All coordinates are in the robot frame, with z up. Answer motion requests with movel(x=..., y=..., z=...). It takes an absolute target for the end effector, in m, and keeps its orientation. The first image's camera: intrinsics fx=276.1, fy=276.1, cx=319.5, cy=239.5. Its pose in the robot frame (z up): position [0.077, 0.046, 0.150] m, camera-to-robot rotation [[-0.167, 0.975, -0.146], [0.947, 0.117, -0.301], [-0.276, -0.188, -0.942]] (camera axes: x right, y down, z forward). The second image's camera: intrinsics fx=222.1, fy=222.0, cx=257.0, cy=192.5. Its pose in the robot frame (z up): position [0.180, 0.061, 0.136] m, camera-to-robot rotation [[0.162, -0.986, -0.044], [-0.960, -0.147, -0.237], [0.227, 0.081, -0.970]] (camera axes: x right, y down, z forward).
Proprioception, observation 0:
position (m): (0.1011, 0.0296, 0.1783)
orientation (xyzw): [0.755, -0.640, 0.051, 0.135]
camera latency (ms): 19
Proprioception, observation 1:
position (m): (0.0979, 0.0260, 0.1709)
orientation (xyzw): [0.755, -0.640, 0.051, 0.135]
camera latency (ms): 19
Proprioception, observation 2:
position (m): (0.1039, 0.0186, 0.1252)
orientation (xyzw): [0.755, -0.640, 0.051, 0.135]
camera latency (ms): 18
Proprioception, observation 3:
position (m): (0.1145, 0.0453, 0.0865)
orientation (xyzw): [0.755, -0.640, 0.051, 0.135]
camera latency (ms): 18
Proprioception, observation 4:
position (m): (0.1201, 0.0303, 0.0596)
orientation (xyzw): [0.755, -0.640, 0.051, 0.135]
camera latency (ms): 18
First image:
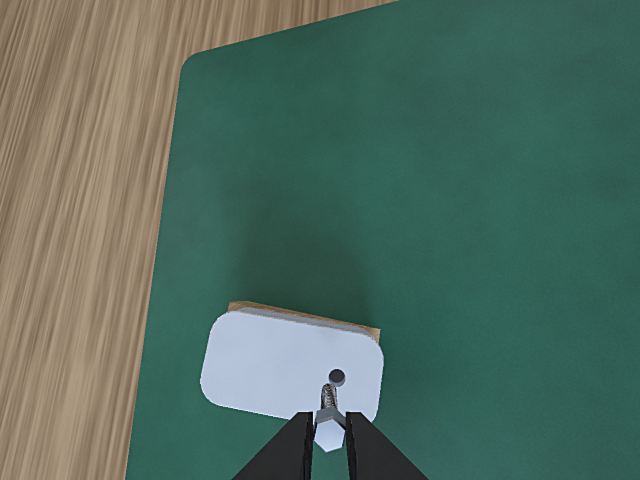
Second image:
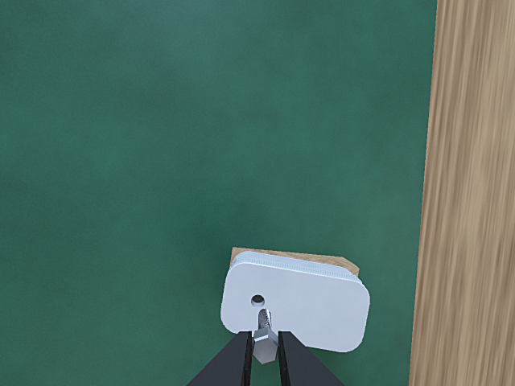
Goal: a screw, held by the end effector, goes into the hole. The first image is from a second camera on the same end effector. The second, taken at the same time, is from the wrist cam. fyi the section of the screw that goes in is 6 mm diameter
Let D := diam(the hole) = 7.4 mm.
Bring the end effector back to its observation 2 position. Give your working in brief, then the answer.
Now at (0.1201, 0.0303, 0.0596)
Move by (-0.0162, -0.0117, 0.0656)
x: 0.1201 - 0.0162 = 0.1039
y: 0.0303 - 0.0117 = 0.0186
z: 0.0596 + 0.0656 = 0.1252
So: movel(x=0.1039, y=0.0186, z=0.1252)
